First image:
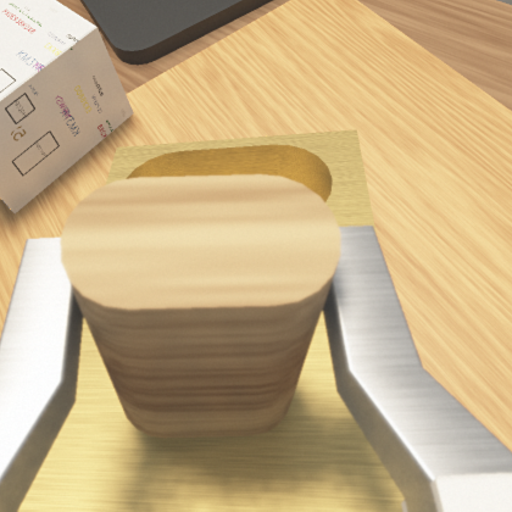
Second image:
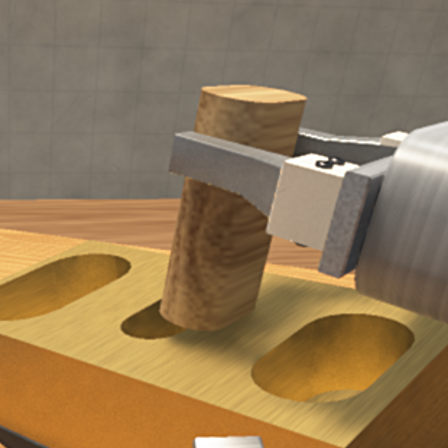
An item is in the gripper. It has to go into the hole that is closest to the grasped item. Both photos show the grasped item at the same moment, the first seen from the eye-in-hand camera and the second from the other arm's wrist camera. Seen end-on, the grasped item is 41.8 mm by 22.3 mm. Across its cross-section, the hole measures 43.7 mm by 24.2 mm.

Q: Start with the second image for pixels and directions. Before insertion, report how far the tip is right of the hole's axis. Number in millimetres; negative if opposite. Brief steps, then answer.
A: Tip at [208, 308], hole at [172, 313]
Gap along the axis ≈ 4.5 mm
Pushed straight in, it lands at [209, 320]
Its miss has a component of 35.7 px right
Scale that way ≈ 2.92 px/mm
Offset = 35.7 / 2.92 = 12.2 mm
Answer: 12.2

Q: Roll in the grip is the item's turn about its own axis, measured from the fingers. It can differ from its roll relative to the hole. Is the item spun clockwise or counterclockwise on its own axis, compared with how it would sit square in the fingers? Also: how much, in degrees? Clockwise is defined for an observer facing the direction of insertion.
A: 1 degree clockwise

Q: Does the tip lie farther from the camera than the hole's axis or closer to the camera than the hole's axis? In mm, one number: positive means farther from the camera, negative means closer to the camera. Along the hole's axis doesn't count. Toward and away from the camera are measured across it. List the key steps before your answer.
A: The second image: tip at [208, 308], hole at [172, 313]
The first image: tip at [205, 386], hole at [208, 343]
Let g be the gap along the axis, d the offset away from the second image's camera, and s the offset to the right in the second image
s ≈ 12.2 mm
In the second image it looks 0.7 mm out along the axis: 0.91 g + 0.41 d - 0.01 s = 0.7
In the first image it looks -3.4 mm across the axis (right is positive): 0.94 d + 0.34 s = -3.4
Solving: g = 4.5 mm, d = -8.0 mm
Answer: -8.0

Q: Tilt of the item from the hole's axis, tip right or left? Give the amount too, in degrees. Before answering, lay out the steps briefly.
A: Tip at [208, 308]
50 mm back along its center line: [240, 161]
If it were straight, that would be at [199, 161]
The difference has a component of 40.7 px right
At about 3.29 px/mm, that's 40.7 / 3.29 = 12.4 mm
Its rear end leans asin(12.4 / 50) = 14° that way, so its tip points left
Answer: 14 degrees left

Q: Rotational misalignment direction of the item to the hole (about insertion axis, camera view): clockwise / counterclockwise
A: counterclockwise
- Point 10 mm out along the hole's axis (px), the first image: [202, 321]
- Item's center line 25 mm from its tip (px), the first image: [204, 348]
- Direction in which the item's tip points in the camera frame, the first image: [0.03, 0.63, 0.77]
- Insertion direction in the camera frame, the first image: [0.17, 0.77, 0.62]
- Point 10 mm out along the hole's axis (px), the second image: [170, 287]
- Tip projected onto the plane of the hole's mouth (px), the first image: [208, 396]
